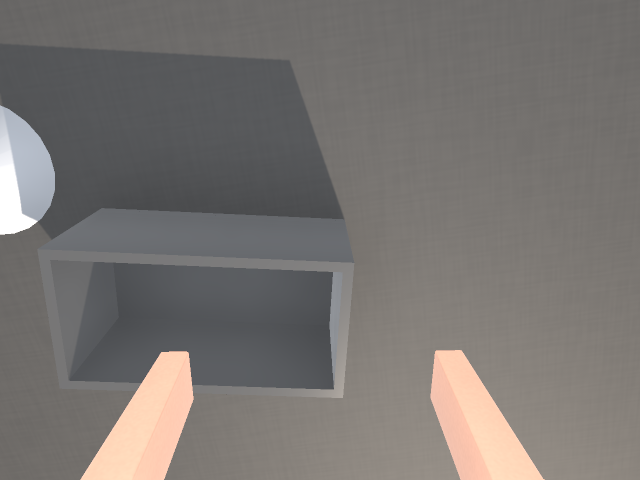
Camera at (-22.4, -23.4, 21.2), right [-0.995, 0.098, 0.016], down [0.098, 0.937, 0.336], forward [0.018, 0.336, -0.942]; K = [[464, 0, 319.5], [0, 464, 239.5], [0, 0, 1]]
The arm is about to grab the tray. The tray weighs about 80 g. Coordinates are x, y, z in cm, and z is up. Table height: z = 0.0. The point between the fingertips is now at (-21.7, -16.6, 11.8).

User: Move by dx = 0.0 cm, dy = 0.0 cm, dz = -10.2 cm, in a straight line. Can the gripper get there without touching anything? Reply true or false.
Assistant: false

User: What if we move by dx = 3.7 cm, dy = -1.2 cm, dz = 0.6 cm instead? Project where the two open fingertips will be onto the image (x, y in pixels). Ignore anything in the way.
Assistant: (8, 361) and (273, 360)
